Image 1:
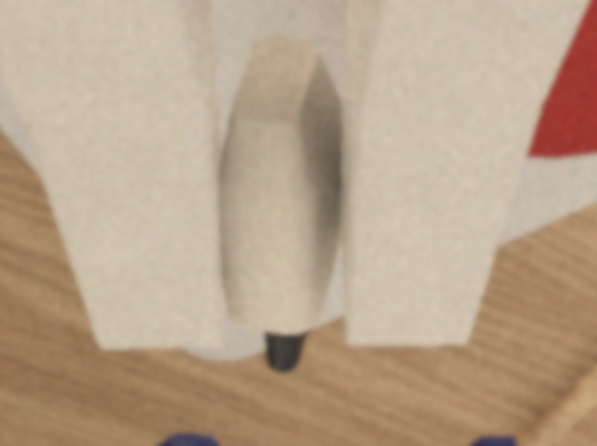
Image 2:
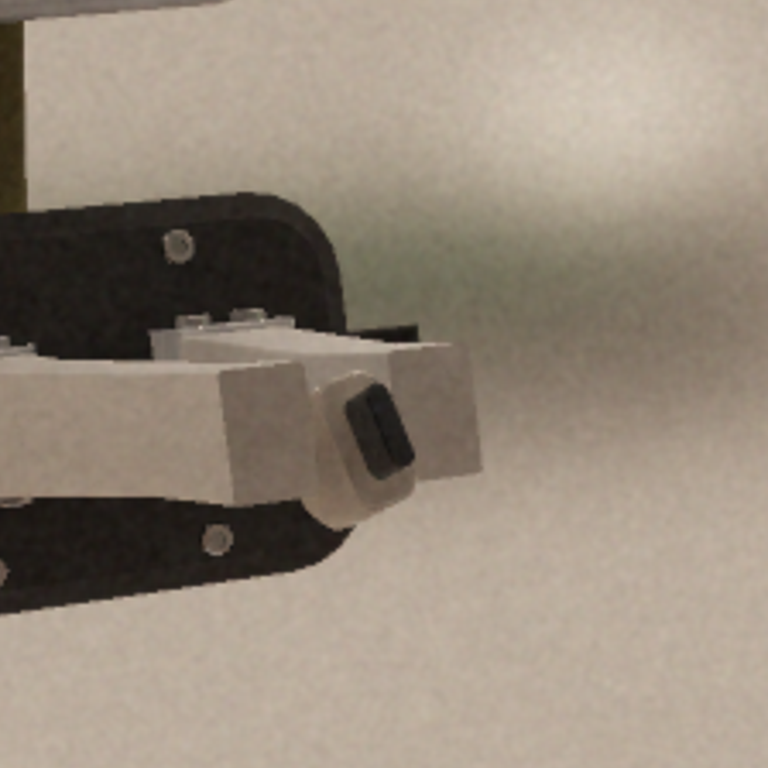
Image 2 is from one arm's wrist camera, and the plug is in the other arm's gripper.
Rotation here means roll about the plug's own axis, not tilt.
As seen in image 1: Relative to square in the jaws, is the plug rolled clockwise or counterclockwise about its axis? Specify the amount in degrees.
13° clockwise
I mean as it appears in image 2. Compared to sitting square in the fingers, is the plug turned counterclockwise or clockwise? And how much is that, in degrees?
13° counterclockwise
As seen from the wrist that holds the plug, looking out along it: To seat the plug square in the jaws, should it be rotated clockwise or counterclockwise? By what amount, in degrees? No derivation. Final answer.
13° counterclockwise
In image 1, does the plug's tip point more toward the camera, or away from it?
away
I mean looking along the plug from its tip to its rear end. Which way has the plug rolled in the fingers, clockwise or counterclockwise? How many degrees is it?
13° counterclockwise
